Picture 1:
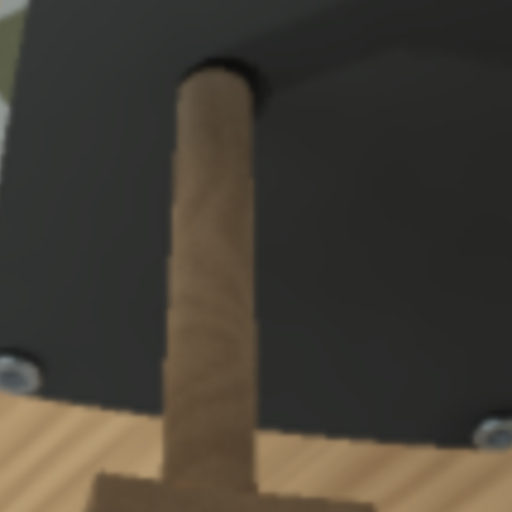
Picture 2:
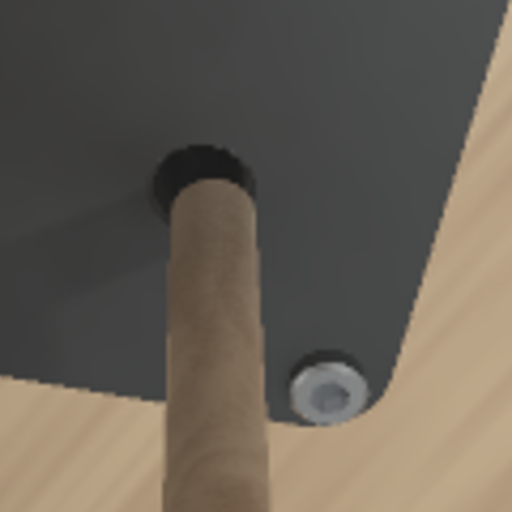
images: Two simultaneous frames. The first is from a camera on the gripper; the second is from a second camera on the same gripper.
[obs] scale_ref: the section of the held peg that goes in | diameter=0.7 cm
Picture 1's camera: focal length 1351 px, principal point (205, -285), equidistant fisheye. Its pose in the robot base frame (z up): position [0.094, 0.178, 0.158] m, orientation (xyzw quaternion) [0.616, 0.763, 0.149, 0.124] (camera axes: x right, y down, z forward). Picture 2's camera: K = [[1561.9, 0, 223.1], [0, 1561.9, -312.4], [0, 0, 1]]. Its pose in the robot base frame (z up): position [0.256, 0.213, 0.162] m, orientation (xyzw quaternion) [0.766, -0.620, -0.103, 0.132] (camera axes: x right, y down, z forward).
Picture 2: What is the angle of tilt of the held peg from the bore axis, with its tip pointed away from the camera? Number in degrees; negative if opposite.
+3
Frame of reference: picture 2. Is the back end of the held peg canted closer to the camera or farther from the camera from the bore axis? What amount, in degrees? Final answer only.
Closer, 3°
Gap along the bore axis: 2.0 mm
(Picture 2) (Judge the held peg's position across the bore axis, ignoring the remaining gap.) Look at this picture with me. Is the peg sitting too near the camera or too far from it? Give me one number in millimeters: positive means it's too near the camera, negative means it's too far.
-1.1 mm
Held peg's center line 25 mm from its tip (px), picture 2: (216, 441)
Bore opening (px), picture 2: (201, 189)
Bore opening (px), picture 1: (224, 93)
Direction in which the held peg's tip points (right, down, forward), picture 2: [-0.01, -0.29, 0.96]
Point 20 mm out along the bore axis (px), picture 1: (226, 236)
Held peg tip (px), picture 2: (213, 215)
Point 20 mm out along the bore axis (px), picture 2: (198, 366)
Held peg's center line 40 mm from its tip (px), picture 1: (209, 443)
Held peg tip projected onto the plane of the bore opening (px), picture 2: (213, 200)
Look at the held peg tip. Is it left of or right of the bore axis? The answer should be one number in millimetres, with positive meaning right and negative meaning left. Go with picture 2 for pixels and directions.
+1.0
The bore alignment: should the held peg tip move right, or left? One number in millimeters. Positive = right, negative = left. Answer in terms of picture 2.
-1.0
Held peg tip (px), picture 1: (214, 97)
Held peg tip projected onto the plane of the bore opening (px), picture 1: (214, 84)
